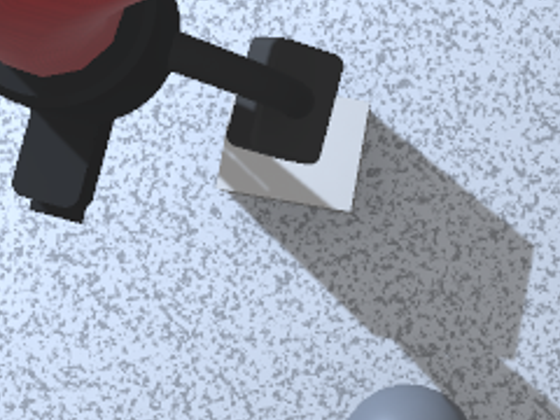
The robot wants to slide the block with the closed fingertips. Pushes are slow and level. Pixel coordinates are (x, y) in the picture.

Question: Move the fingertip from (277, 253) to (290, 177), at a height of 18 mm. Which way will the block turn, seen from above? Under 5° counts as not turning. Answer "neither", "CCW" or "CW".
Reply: neither
